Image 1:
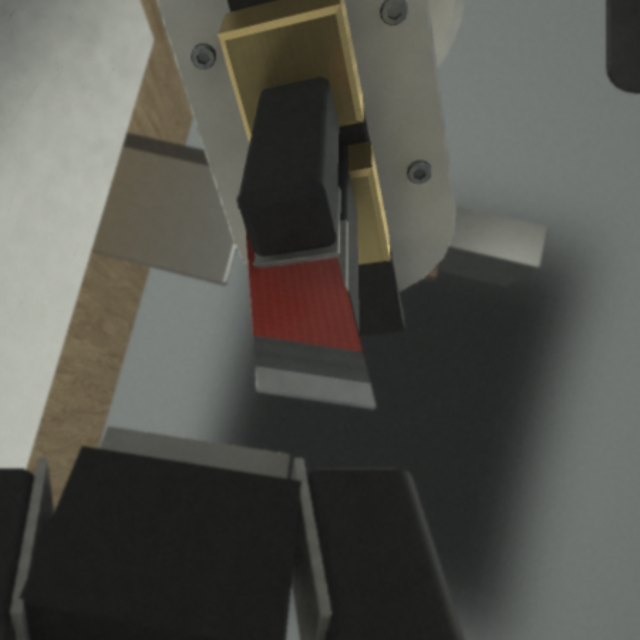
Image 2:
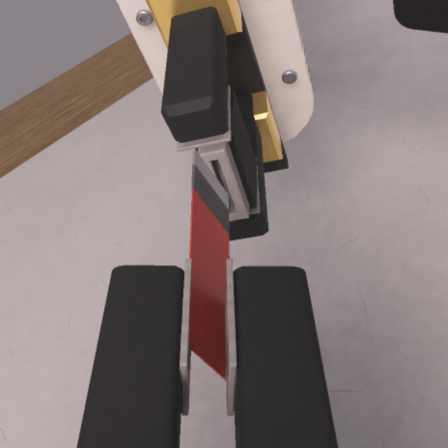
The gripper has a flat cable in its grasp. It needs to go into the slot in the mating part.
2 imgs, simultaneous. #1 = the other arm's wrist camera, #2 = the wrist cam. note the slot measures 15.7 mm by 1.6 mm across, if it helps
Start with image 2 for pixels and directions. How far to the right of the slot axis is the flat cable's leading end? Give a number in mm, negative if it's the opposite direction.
-2.9

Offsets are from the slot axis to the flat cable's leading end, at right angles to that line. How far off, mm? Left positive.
2.9 mm

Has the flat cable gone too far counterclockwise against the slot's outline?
Yes

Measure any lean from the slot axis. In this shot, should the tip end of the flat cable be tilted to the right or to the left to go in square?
It should be tilted to the right.

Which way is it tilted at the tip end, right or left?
left

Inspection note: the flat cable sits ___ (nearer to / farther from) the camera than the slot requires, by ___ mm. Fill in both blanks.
Nearer to, 12.4 mm

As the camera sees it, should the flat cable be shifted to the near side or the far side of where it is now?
the far side

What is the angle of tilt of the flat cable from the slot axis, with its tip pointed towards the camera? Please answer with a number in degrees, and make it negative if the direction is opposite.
8.9

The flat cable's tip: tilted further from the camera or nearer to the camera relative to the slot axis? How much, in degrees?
8.9° nearer

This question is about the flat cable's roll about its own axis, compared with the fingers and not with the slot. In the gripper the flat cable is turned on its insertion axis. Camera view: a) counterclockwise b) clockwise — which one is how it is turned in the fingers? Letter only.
a
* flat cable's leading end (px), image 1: (316, 399)
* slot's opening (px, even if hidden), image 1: (197, 457)
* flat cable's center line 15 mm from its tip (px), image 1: (304, 321)
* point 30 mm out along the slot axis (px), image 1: (234, 303)
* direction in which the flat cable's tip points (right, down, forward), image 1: [-0.04, 0.57, -0.82]
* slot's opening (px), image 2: (223, 188)
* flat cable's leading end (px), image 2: (211, 173)
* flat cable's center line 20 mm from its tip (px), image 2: (211, 258)
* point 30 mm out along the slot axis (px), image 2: (215, 294)
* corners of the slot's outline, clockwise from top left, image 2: (210, 161), (217, 160), (236, 213), (229, 214)
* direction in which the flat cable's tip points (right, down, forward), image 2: [0.00, -0.68, 0.74]
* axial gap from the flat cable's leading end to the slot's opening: 10.7 mm
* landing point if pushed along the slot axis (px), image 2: (214, 142)
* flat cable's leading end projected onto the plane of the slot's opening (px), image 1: (310, 465)
